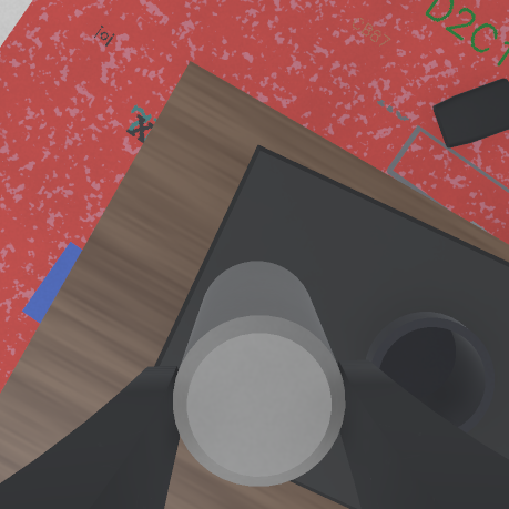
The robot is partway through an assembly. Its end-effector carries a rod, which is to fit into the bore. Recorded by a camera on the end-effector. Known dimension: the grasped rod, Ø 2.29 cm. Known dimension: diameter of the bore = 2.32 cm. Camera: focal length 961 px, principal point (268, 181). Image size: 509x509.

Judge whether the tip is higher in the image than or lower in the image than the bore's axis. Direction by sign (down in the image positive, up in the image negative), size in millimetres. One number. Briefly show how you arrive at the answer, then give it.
Tip at (256, 316), bore at (431, 380)
Gap along the axis ≈ 9.7 mm
Pushed straight in, it lands at (256, 308)
Its miss has a component of 72.9 px up in the image
Scale that way ≈ 4.65 px/mm
Offset = 72.9 / 4.65 = 15.7 mm
Answer: -15.7
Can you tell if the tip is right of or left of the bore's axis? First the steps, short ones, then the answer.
Tip at (256, 316), bore at (431, 380)
Gap along the axis ≈ 9.7 mm
Pushed straight in, it lands at (256, 308)
Its miss has a component of 175.3 px left
Scale that way ≈ 4.66 px/mm
Offset = 175.3 / 4.66 = 37.6 mm
Answer: Left
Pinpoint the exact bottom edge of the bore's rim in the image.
(431, 434)
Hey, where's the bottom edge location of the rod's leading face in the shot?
(256, 362)
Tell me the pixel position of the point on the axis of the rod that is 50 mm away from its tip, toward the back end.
(258, 370)
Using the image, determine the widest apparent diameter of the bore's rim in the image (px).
108 px
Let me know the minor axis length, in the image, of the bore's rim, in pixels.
106 px
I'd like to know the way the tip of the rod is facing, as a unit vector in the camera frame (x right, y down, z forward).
[-0.02, -0.03, 1.00]
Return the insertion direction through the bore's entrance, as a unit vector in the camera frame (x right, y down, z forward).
[-0.02, -0.03, 1.00]
